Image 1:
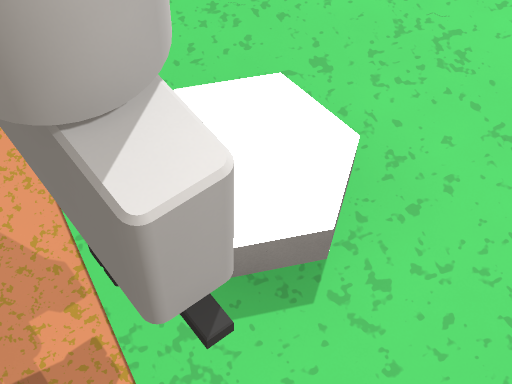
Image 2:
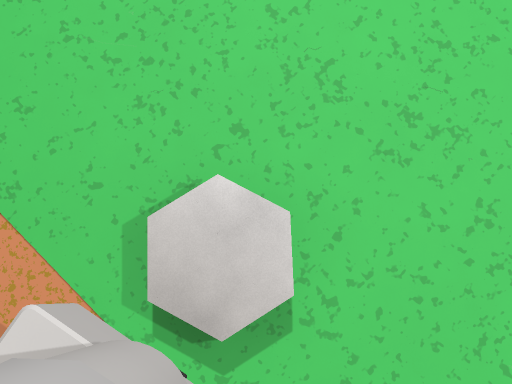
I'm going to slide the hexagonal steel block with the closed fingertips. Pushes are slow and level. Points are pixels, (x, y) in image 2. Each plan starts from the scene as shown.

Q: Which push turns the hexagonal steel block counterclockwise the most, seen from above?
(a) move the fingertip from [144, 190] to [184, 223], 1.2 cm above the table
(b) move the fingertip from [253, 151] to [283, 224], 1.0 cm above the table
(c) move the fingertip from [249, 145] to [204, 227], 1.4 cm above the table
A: (c)
